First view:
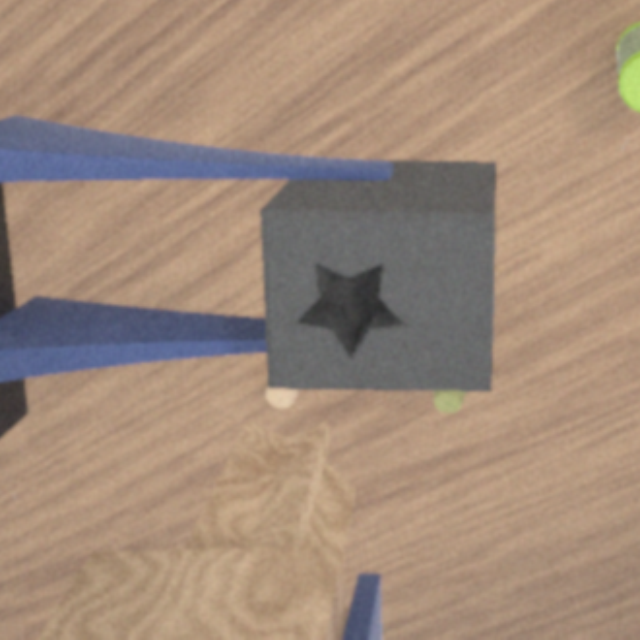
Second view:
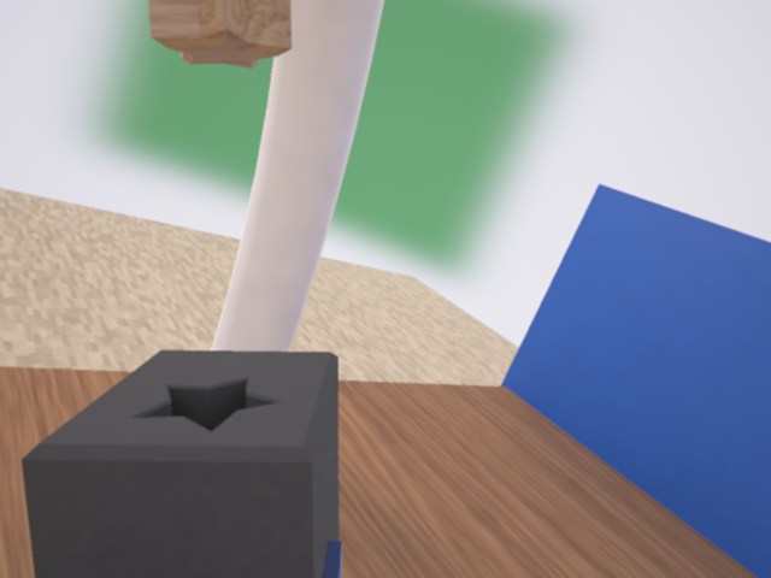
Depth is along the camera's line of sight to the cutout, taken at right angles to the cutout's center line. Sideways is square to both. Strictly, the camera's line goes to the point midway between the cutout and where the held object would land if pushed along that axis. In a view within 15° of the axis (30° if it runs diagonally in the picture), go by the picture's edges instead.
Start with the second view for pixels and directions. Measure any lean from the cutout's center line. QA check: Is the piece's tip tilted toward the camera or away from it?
The tip is tilted 3° toward the camera.
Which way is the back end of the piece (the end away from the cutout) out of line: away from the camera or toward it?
Away from the camera
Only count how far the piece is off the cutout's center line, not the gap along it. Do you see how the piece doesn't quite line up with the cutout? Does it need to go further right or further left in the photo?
It needs to go further left.
